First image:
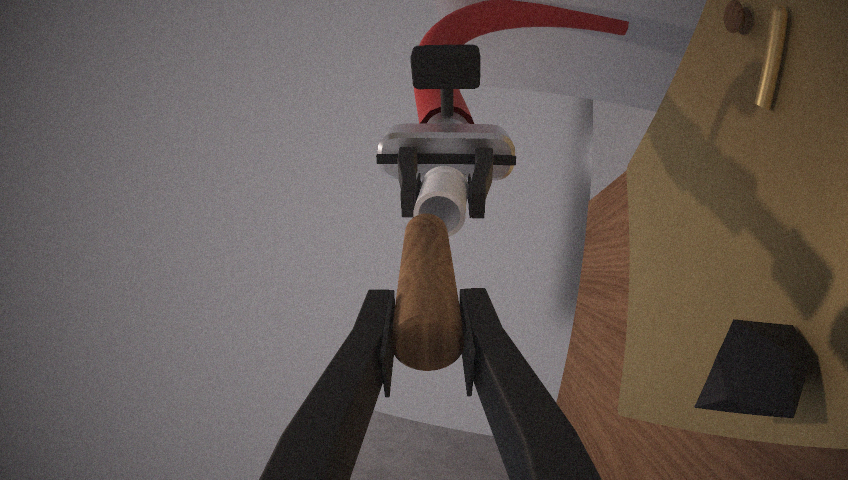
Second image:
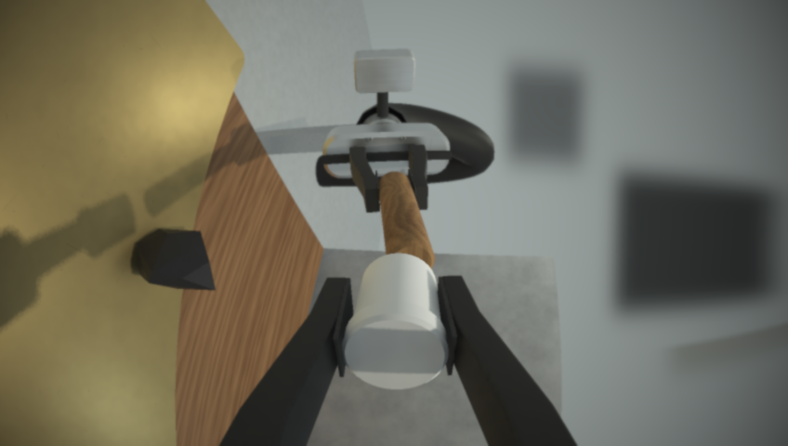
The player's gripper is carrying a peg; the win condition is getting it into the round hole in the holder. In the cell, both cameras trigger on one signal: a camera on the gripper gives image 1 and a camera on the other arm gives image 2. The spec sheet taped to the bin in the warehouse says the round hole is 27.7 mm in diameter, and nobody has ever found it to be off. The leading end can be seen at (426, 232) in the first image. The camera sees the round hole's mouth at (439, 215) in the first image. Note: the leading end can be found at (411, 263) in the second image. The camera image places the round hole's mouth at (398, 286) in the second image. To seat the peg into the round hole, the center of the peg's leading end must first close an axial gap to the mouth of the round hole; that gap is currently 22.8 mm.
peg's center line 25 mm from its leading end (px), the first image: (426, 249)
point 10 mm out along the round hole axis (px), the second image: (399, 275)
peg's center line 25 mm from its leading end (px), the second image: (405, 238)
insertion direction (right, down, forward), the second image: [-0.05, 0.37, -0.93]
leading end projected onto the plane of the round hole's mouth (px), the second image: (411, 286)
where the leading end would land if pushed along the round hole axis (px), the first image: (430, 215)
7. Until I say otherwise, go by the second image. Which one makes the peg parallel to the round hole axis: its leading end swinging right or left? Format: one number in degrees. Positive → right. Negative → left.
-8
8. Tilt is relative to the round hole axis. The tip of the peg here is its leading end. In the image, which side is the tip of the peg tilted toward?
Right
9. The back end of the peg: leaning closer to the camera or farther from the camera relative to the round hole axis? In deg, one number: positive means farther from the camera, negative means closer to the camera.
-8
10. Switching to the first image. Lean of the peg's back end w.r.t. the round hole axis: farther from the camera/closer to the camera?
closer
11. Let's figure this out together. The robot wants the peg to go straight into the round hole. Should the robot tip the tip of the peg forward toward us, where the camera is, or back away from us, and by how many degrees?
Forward toward us, 9 degrees.
